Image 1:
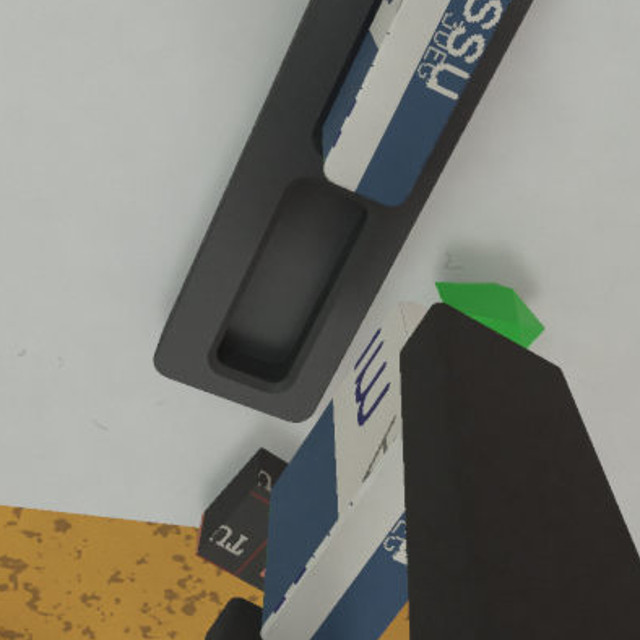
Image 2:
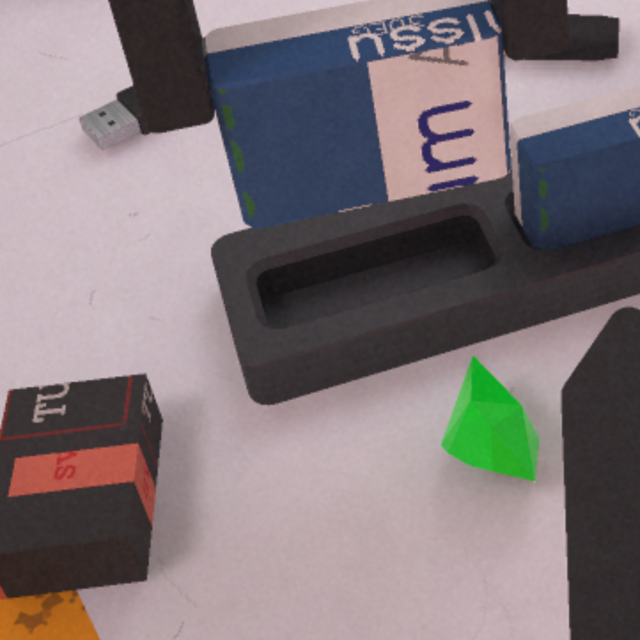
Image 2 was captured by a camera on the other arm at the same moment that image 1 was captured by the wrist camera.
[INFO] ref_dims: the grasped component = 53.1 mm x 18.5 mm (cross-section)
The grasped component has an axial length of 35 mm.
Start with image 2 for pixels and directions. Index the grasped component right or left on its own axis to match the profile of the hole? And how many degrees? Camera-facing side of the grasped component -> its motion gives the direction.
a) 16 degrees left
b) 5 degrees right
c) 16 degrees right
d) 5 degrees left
b
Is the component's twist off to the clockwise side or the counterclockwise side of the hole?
clockwise
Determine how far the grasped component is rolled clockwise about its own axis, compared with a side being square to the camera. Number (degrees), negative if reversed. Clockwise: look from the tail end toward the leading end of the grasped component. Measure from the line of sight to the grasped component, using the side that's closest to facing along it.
-4
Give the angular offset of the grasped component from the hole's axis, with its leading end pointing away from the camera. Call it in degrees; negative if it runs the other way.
0
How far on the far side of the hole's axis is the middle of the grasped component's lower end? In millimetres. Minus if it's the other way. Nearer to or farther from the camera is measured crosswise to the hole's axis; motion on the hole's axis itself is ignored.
-18.1
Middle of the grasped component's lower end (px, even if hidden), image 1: [370, 419]
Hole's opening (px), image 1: [289, 290]
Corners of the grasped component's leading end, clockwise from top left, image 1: [401, 298], [476, 336], [341, 527], [269, 496]
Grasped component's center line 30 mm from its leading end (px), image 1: [382, 526]
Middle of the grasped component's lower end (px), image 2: [374, 174]
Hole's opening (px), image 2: [375, 263]
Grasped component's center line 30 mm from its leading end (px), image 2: [354, 54]
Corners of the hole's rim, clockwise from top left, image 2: [251, 267], [473, 206], [499, 259], [268, 326]
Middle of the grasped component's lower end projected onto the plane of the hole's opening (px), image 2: [397, 319]
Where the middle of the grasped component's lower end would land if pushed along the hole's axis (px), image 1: [358, 317]
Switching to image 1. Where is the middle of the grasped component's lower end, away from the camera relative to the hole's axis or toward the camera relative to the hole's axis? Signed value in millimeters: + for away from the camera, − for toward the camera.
+8.1
